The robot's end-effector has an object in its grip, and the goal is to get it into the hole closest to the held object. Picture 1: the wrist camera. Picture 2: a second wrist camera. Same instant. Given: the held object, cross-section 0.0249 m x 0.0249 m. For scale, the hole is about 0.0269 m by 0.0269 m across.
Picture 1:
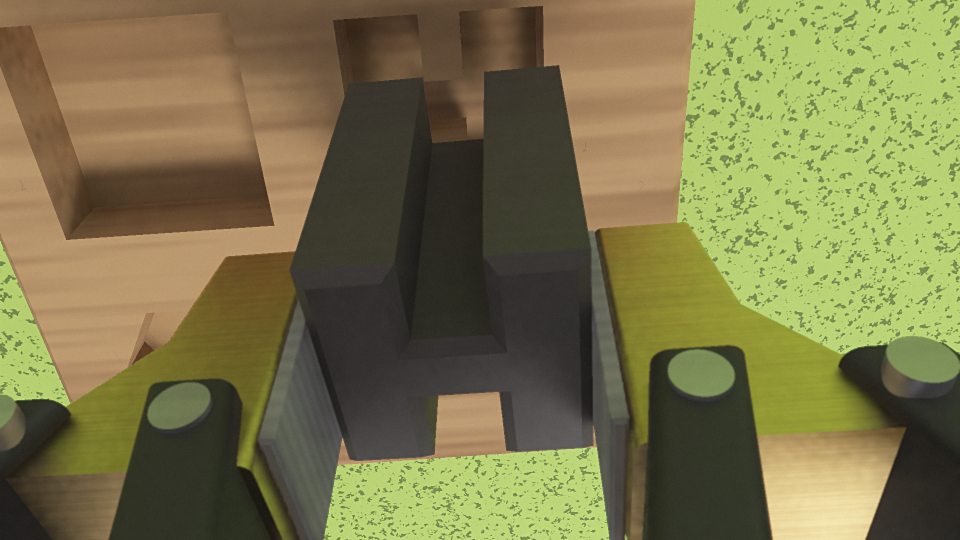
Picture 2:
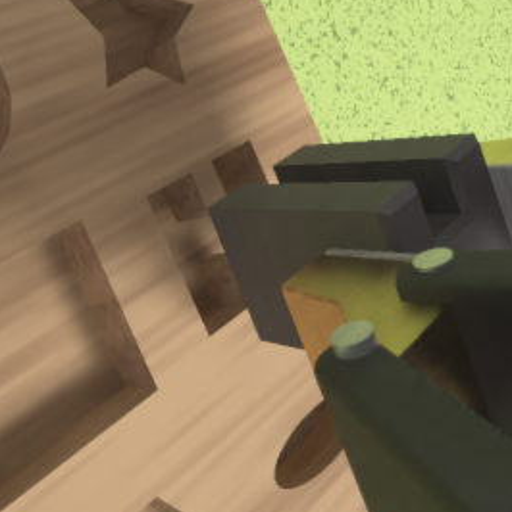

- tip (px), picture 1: (464, 161)
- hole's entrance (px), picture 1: (446, 113)
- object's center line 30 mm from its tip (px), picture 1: (458, 316)
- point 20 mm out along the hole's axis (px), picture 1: (446, 173)
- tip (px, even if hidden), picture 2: (278, 238)
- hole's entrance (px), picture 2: (230, 232)
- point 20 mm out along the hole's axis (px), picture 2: (305, 220)
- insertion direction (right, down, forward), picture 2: [-0.60, 0.23, 0.77]
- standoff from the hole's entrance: 0.93 cm
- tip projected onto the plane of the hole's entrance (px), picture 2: (245, 243)
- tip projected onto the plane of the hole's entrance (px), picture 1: (463, 134)
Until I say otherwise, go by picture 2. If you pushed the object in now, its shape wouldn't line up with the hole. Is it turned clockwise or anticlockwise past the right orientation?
It's turned anticlockwise past it.
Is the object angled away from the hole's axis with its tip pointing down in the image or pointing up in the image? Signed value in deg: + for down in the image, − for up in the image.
-8
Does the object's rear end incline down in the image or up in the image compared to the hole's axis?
down
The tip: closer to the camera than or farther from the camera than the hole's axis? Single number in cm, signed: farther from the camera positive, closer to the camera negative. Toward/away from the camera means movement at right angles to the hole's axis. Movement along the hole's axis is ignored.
0.31
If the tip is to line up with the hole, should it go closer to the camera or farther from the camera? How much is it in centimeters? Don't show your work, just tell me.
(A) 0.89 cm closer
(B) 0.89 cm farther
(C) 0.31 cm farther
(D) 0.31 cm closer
D
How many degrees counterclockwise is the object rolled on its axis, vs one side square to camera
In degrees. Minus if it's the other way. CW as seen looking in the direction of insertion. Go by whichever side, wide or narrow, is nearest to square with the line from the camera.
31
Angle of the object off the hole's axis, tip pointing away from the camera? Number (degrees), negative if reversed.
0
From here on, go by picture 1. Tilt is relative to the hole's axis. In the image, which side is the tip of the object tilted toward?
Right
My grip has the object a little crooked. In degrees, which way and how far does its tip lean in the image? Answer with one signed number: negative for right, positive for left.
-3°
